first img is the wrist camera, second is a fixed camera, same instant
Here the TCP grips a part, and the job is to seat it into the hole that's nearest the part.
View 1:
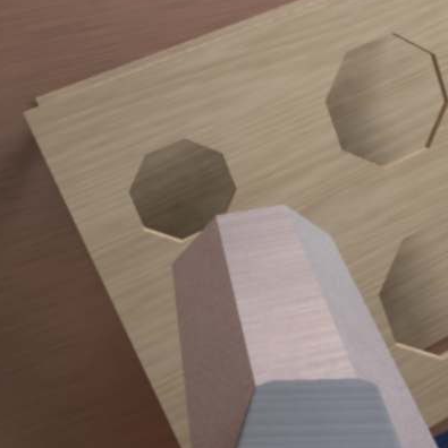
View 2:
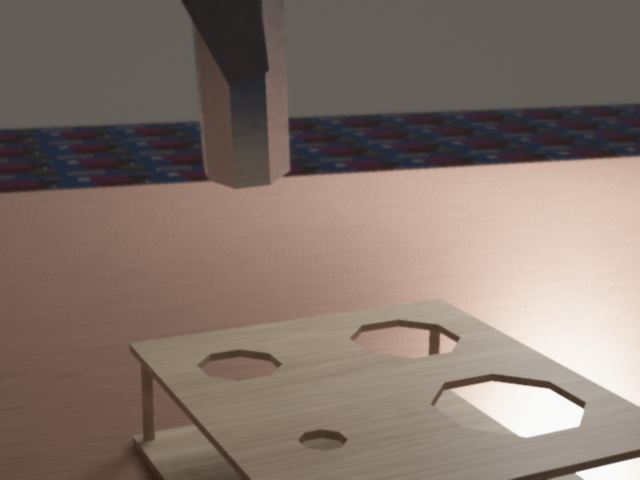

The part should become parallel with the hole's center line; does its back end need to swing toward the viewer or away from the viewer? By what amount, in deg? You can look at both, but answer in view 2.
17 deg away

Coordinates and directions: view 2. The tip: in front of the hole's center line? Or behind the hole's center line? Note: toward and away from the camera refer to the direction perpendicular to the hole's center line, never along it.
behind
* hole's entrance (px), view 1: (183, 191)
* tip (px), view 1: (255, 275)
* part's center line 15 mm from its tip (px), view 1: (271, 331)
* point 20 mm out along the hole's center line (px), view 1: (193, 208)
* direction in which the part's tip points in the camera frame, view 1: [-0.25, -0.41, 0.88]
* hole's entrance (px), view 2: (239, 364)
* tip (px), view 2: (246, 167)
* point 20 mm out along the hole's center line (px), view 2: (239, 315)
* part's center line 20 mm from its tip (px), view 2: (243, 118)
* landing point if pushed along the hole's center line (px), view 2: (247, 362)
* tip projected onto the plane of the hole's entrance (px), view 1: (193, 184)
